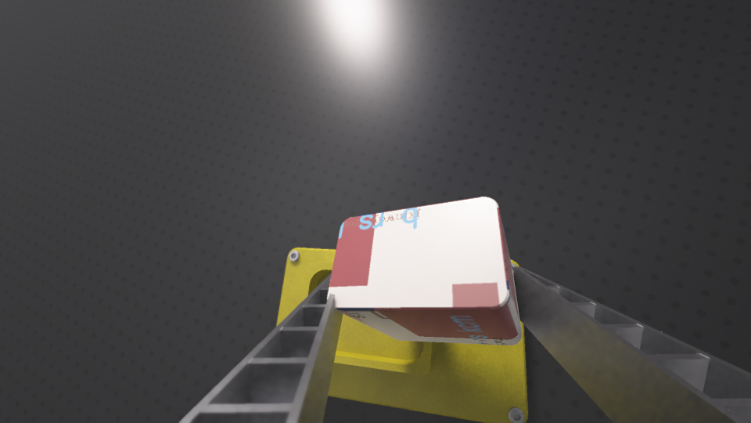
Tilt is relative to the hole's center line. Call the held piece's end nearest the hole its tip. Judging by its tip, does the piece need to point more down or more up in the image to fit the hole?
up
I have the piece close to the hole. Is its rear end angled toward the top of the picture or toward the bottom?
Top
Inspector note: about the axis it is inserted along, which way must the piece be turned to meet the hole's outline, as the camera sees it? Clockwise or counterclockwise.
clockwise
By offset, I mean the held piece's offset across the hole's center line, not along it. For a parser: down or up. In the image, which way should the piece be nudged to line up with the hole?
down
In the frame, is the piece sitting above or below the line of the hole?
Above
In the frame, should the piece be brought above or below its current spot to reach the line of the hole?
Below
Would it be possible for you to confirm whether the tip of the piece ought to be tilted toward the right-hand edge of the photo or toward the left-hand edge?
It ought to be tilted toward the left-hand edge.
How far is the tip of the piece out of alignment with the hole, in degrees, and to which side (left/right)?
14 degrees, right
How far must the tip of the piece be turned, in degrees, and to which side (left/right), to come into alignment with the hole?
14 degrees, left
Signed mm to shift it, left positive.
40.8 mm
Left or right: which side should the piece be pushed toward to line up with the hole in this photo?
left
